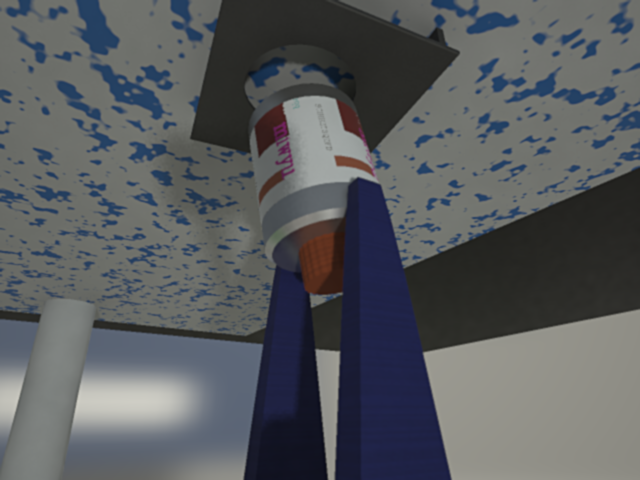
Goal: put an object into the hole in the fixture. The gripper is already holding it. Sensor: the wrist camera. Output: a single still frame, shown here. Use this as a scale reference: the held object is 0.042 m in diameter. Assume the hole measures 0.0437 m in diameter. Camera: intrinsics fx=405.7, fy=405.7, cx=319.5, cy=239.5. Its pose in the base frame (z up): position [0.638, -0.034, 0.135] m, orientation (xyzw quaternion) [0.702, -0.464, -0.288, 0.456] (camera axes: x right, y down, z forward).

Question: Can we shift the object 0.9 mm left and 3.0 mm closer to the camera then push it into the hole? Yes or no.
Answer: No. Swing the object's rear end 9 degrees left and 3 degrees farther from the camera, pivoting on its leading end. Then make that move, and slide it straight in.
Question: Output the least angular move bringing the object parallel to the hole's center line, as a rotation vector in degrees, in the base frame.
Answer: [-8, -6, 0]
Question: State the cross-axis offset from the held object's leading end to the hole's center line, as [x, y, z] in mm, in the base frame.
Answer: [2.5, 1.9, 0.0]
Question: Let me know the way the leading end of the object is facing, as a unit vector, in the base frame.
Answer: [-0.11, 0.13, -0.99]
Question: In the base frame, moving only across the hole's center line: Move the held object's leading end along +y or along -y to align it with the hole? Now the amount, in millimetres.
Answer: 1.9 mm +y
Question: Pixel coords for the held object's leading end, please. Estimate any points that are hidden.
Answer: [302, 123]
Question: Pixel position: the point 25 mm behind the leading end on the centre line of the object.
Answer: [314, 175]
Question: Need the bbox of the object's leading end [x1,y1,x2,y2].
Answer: [253, 84, 350, 156]
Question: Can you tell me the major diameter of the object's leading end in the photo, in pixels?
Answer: 99
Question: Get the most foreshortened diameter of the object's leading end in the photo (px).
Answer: 70
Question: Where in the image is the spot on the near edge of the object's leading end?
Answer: [302, 84]
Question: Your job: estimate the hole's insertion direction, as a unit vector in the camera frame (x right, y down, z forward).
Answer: [-0.02, -0.91, 0.42]
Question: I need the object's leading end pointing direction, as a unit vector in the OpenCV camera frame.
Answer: [-0.18, -0.87, 0.45]
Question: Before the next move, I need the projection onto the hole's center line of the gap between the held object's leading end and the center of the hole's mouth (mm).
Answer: 13.2
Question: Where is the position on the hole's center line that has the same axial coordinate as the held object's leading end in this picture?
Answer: [300, 118]
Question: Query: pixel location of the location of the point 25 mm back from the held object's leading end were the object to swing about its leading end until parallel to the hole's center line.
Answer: [302, 178]
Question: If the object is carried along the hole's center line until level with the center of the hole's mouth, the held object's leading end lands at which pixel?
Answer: [302, 97]
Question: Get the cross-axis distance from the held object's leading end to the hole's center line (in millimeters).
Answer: 3.2
